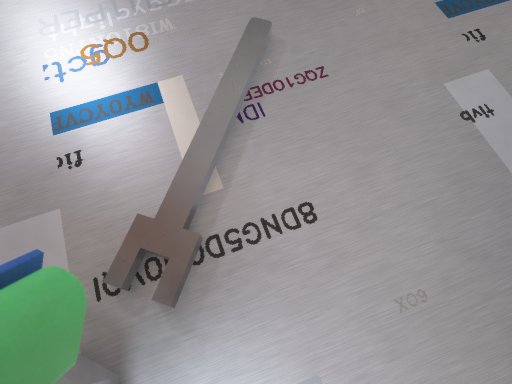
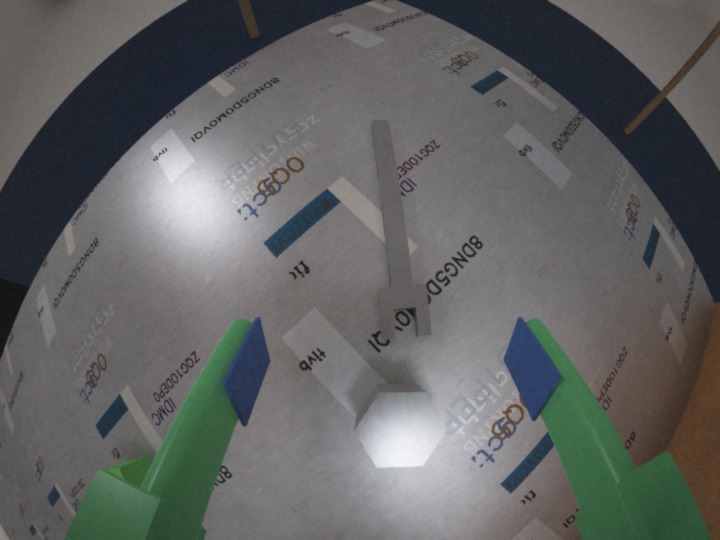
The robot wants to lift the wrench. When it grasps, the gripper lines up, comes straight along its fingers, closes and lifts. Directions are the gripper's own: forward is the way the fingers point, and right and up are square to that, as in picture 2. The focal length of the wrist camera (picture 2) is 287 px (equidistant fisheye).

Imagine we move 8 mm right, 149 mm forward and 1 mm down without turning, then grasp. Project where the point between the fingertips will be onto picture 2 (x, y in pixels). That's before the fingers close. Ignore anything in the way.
[387, 227]

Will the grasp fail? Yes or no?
No
